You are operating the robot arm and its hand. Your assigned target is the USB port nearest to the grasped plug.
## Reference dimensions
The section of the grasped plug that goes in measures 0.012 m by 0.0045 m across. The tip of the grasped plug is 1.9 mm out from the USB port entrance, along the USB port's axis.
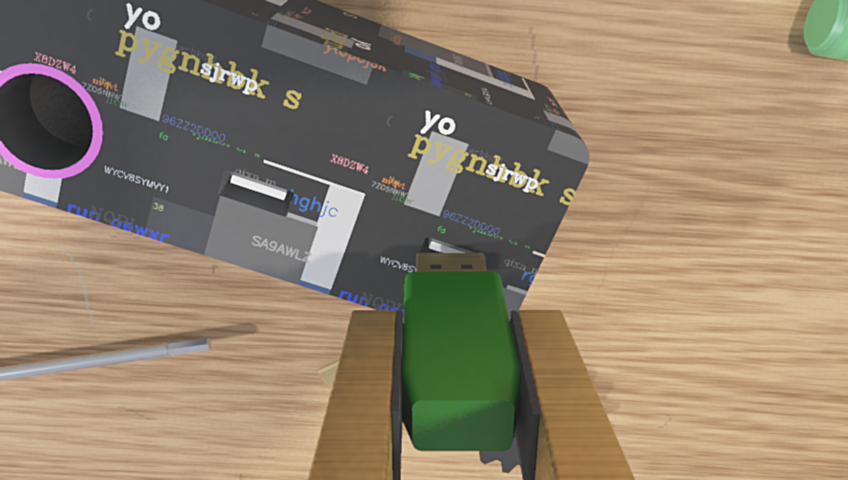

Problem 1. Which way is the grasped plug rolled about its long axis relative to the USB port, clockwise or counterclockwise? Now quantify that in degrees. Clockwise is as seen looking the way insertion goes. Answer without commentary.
counterclockwise, 20.1°
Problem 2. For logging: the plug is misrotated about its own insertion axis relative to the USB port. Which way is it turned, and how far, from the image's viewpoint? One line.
counterclockwise 20.1 degrees
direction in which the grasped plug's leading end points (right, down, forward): [0.00, -0.41, 0.91]
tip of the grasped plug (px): (449, 263)
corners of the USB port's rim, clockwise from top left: (426, 236), (490, 258), (480, 281), (416, 260)
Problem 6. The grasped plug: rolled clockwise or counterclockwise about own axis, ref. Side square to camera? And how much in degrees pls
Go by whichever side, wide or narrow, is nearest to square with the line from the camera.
clockwise, 5.0°
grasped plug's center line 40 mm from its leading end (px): (460, 397)
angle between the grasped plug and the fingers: 0.0°
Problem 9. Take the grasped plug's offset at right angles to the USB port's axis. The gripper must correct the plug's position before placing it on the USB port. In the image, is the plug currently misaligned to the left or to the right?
To the left
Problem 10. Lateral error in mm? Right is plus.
-0.8 mm
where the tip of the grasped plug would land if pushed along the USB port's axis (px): (449, 259)
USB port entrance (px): (453, 259)
